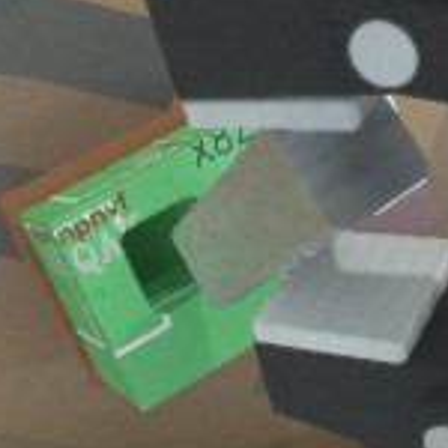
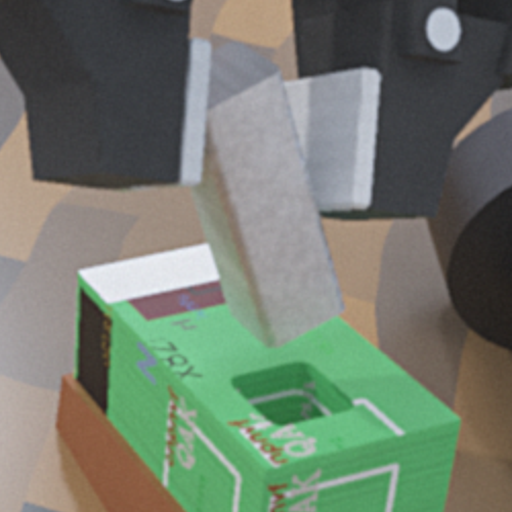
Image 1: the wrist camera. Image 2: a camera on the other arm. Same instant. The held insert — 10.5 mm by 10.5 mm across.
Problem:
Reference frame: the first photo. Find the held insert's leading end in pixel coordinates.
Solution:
(231, 250)
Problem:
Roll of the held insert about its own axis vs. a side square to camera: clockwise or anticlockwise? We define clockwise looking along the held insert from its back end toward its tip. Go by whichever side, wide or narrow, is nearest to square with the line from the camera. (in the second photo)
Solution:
anticlockwise
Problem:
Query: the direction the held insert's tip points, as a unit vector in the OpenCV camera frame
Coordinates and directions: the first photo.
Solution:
[-0.08, 0.37, 0.92]
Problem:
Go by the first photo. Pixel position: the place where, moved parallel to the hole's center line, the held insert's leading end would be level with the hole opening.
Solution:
(196, 243)
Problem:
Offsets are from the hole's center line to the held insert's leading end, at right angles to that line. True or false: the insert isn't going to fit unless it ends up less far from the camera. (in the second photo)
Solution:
True
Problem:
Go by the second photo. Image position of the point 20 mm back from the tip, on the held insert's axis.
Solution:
(245, 173)
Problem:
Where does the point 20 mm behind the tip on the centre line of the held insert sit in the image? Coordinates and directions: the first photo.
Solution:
(294, 196)
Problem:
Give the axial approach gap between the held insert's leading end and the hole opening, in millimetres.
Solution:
10.1 mm
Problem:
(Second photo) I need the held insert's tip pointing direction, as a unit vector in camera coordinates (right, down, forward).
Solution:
[0.37, 0.76, 0.53]
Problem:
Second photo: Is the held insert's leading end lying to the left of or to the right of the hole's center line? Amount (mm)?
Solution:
left, 1.7 mm
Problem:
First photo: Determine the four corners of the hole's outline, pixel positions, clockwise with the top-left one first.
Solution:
(114, 235), (196, 190), (234, 273), (156, 320)
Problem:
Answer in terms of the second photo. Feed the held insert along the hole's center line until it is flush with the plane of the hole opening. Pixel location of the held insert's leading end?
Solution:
(278, 380)
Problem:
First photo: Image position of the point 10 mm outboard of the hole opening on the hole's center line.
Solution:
(209, 263)
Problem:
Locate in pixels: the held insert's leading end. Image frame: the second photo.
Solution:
(286, 309)
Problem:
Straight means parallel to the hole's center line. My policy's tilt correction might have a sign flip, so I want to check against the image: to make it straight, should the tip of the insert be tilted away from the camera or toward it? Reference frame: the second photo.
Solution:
The tip should be tilted toward the camera.
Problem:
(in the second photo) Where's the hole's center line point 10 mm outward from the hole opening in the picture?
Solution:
(300, 321)
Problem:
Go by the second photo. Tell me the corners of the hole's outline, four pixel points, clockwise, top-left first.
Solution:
(224, 378), (306, 359), (360, 407), (275, 428)
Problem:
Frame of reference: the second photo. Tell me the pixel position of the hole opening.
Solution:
(291, 392)
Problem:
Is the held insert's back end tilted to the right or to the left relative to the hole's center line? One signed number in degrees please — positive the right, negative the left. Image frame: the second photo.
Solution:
-18
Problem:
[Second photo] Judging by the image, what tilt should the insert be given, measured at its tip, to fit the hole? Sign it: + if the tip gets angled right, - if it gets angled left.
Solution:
-18°
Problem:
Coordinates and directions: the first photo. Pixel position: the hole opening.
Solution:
(176, 255)
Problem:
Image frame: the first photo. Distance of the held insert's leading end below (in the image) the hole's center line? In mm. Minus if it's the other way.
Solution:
-1.9
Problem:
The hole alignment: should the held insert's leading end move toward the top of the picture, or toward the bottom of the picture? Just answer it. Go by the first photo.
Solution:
down
